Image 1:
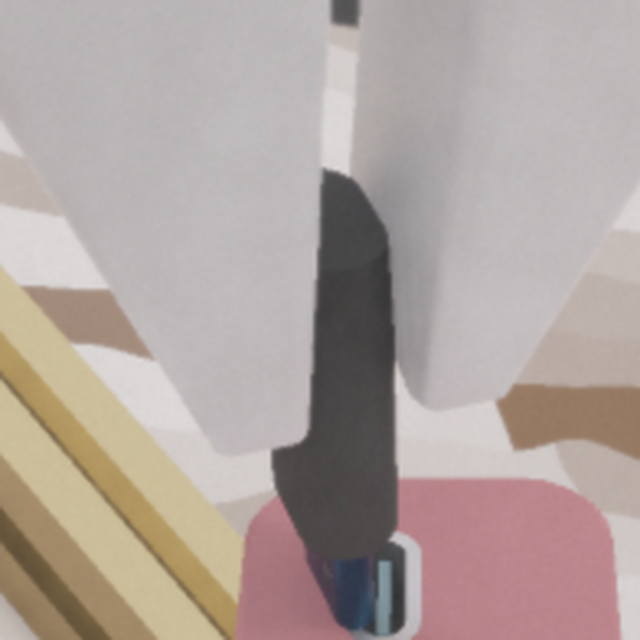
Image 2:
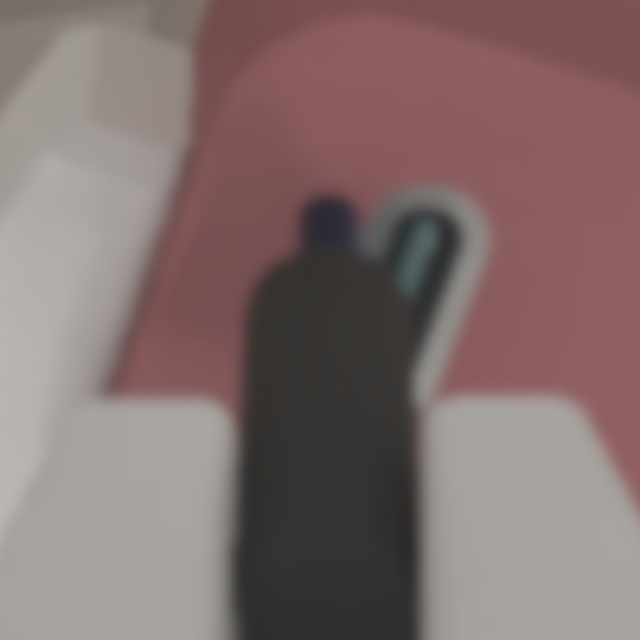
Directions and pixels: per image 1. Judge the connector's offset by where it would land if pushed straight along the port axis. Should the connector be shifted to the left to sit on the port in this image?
No

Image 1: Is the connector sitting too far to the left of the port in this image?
Yes

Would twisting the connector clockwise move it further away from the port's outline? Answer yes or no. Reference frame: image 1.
No
